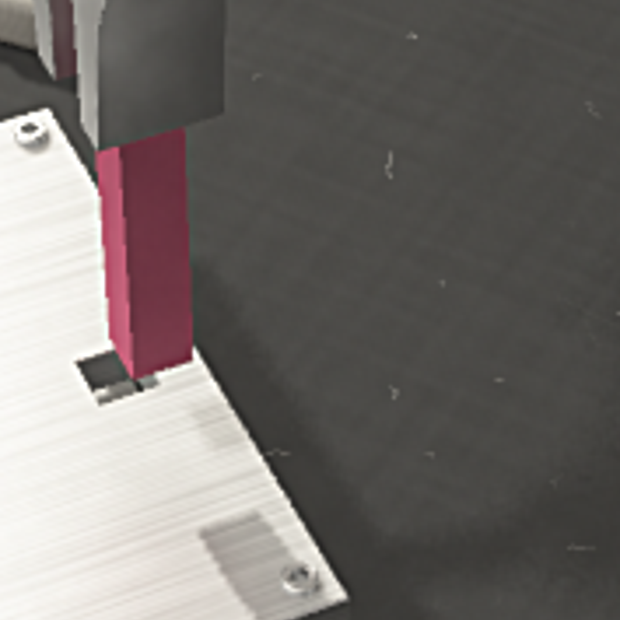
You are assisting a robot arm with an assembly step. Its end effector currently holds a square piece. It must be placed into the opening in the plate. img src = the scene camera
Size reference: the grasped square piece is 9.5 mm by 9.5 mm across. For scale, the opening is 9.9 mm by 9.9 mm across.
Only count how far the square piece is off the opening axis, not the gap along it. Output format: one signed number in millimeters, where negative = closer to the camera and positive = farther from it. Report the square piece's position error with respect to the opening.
-13.1
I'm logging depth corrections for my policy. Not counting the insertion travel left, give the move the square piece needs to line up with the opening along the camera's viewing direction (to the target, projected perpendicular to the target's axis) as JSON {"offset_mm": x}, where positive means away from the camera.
{"offset_mm": 13.1}
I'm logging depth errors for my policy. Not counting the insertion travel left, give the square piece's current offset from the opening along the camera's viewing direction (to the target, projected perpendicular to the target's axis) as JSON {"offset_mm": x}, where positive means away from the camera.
{"offset_mm": -13.1}
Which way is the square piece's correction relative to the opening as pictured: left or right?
Left
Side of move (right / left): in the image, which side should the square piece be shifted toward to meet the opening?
Left
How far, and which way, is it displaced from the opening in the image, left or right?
5.2 mm right
